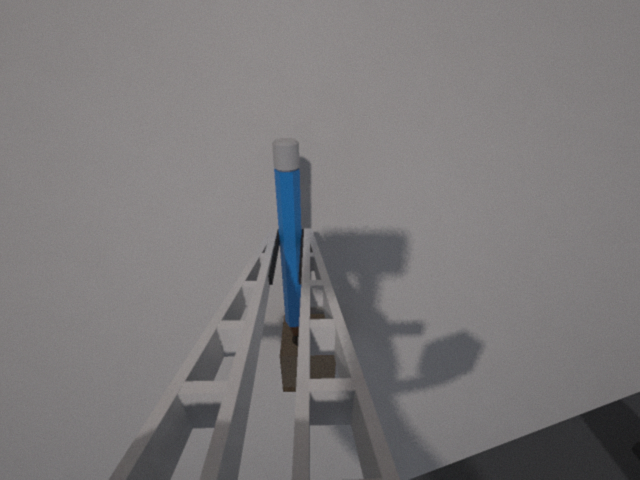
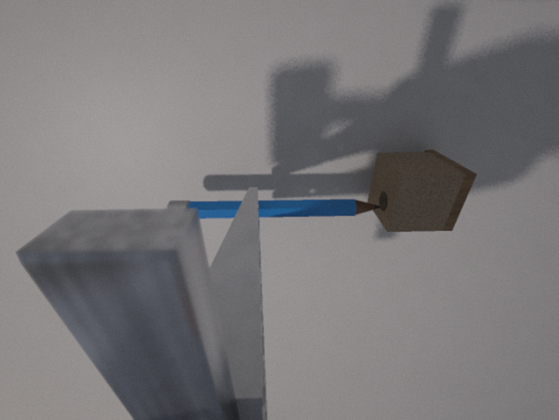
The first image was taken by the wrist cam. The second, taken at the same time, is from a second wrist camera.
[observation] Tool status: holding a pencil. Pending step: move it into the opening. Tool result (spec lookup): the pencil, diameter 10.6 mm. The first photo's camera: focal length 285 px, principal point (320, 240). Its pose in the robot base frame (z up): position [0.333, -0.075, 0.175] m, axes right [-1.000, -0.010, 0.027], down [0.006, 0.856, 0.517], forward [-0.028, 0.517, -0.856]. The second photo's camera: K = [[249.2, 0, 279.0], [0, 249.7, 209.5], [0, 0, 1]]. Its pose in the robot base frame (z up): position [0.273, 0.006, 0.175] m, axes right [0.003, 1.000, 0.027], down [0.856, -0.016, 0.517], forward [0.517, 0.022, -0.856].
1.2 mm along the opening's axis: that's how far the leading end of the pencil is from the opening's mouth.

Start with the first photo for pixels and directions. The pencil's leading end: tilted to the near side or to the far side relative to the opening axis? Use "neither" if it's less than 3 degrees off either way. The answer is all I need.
neither
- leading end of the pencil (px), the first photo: (295, 338)
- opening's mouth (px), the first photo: (301, 338)
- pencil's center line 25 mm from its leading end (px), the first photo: (293, 307)
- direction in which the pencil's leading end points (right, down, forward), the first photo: [-0.01, 0.86, 0.52]
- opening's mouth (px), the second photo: (383, 201)
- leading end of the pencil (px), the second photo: (380, 206)
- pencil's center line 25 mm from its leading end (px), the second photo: (335, 207)
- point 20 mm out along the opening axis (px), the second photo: (346, 201)
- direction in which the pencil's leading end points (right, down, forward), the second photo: [1.00, -0.02, 0.02]
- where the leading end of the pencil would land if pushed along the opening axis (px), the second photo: (382, 206)
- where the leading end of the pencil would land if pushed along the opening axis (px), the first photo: (295, 339)
